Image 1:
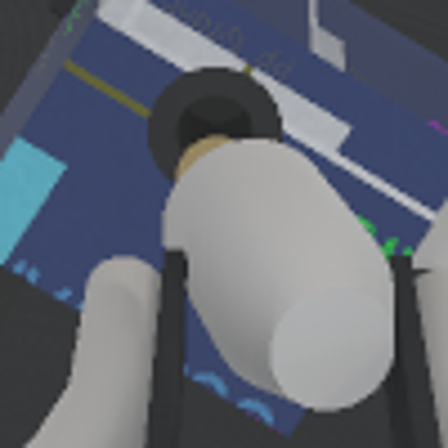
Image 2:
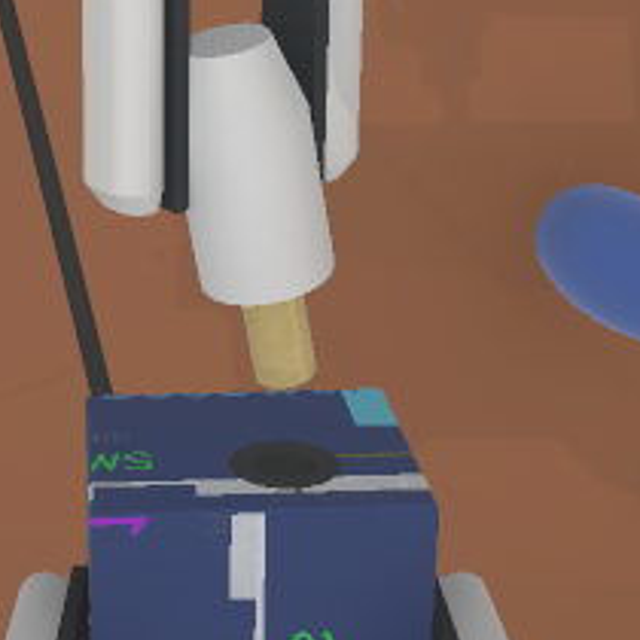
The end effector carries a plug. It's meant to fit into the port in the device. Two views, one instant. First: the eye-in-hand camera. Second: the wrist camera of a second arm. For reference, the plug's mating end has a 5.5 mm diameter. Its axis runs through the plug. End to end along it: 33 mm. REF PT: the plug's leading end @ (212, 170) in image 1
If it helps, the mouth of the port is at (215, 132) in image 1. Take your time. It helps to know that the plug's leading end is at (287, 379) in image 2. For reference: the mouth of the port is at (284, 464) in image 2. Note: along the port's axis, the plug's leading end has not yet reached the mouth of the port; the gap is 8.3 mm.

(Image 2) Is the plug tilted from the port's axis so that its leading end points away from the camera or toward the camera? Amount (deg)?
Away, 9°
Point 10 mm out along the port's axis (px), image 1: (212, 177)
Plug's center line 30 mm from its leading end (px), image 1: (321, 332)
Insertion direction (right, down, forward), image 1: [0.00, -0.16, 0.99]
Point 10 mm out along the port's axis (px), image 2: (287, 362)
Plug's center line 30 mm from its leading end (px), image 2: (229, 68)
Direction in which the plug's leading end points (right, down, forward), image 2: [0.18, 0.89, 0.43]
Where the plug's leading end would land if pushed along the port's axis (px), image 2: (285, 464)
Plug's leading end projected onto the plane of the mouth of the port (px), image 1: (214, 133)
